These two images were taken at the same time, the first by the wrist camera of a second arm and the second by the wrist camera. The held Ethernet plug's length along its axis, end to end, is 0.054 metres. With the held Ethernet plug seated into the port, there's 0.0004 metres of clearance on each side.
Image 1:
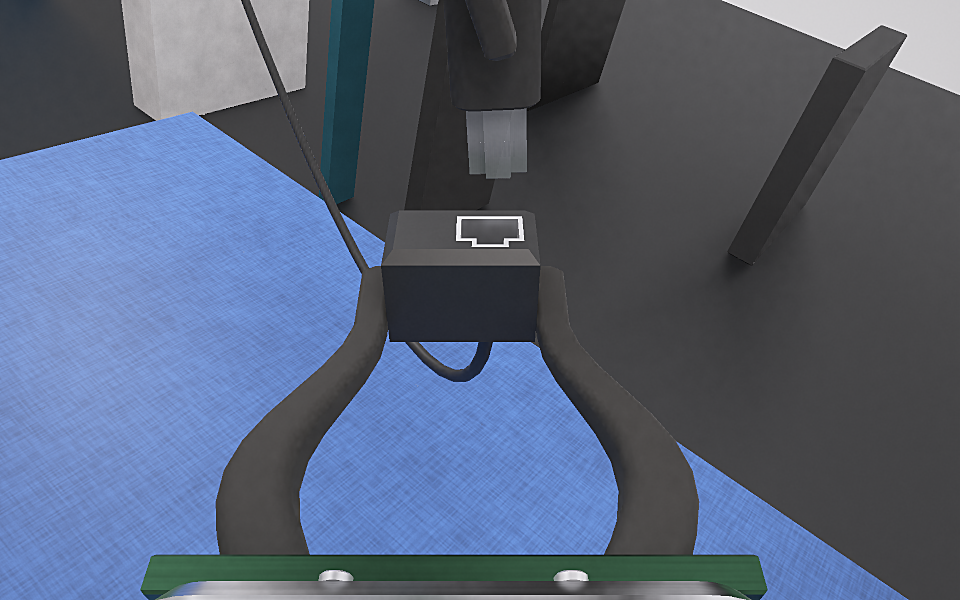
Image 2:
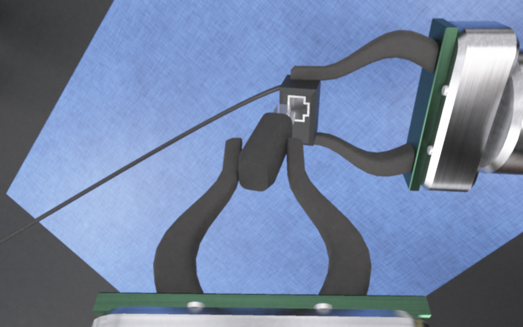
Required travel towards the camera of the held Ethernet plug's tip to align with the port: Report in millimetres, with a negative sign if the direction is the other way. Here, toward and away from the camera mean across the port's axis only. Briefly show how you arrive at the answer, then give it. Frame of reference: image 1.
Image 1: leading end at (498, 166), port at (489, 228)
Image 2: leading end at (284, 114), port at (296, 108)
Let g be the gap along the axis, d the offset away from image 1's camera, and s the offset to the right in image 1
s ≈ 1.5 mm
In image 1 it looks 12.8 mm out along the axis: 0.83 g + 0.56 d = 12.8
In image 2 it looks -4.4 mm across the axis (right is positive): -0.95 d - 0.31 s = -4.4
Solving: g = 12.6 mm, d = 4.1 mm
So: 4.1
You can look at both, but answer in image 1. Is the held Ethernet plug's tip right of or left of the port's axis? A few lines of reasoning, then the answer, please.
Leading end at (498, 166), port at (489, 228)
Gap along the axis ≈ 12.7 mm
Pushed straight in, it lands at (496, 218)
Its miss has a component of 6.9 px right
Scale that way ≈ 4.62 px/mm
Offset = 6.9 / 4.62 = 1.5 mm
So: right
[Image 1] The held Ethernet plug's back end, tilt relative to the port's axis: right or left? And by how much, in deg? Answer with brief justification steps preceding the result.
Leading end at (498, 166)
20 mm back along its center line: (494, 70)
If it were straight, that would be at (500, 71)
The difference has a component of 5.3 px left
At about 5.31 px/mm, that's 5.3 / 5.31 = 1.0 mm
Its back end leans asin(1.0 / 20) = 3° that way, so its leading end points right
So: left, 3°
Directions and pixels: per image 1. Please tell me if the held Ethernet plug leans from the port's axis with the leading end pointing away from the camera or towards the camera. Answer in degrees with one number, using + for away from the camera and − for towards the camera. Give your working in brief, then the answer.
If it were straight, the held Ethernet plug would be seen about 61° from end-on
It's seen about 63° from end-on
Its back end leans 63 - 61 = 2° away from the camera, so its leading end points towards the camera
So: -2
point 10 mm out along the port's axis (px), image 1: (490, 188)
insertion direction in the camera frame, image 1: [0.00, 0.77, 0.64]
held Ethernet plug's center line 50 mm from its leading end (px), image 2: (255, 170)
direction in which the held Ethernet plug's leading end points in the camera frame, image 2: [0.27, -0.54, 0.80]
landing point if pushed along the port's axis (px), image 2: (288, 105)
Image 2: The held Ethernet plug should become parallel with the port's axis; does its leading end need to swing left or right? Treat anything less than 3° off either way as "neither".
neither
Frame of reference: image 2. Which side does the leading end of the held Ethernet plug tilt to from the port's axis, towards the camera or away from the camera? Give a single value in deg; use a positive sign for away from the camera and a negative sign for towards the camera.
-3
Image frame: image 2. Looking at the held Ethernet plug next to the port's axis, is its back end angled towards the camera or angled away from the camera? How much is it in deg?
away, 3°
